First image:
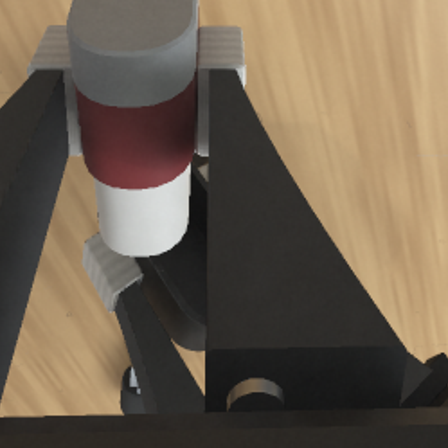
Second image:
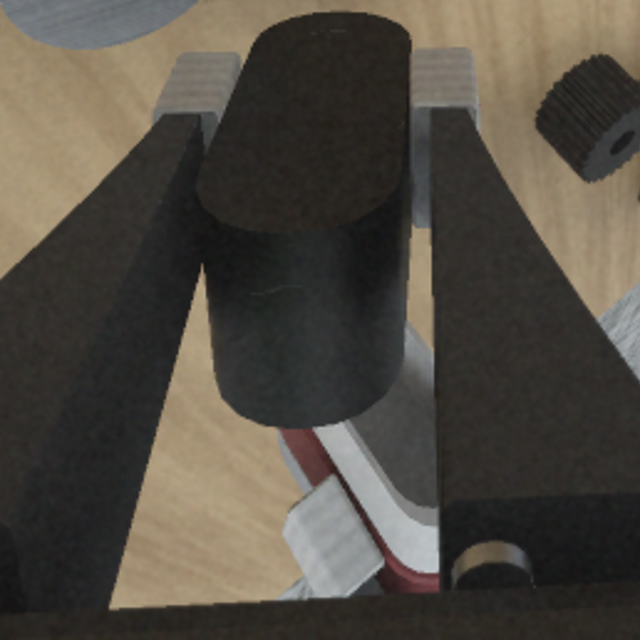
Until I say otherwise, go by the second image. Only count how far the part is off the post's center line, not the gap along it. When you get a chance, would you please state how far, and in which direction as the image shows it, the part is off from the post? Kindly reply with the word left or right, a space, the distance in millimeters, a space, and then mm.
left 8.7 mm
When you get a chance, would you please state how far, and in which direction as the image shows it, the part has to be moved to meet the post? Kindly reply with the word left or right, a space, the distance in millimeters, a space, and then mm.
right 8.7 mm
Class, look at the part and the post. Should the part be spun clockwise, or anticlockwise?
anticlockwise
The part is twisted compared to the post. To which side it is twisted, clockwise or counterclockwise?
Clockwise
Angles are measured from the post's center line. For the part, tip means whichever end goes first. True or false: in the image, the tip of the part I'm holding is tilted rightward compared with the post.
True
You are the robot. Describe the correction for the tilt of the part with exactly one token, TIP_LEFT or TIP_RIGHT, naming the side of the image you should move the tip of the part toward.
TIP_LEFT
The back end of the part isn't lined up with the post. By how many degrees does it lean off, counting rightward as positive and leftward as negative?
-3.0°
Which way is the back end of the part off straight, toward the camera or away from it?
Away from the camera, by 20.5°.
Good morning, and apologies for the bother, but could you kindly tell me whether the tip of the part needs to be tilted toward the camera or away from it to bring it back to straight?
Away
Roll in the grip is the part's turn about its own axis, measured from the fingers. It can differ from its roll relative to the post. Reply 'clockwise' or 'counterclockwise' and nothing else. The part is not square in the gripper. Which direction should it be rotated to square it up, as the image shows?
counterclockwise
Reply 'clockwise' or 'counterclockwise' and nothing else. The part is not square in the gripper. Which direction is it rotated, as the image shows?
clockwise
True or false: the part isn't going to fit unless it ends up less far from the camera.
True
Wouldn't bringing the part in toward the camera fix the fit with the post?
Yes
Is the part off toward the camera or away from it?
away
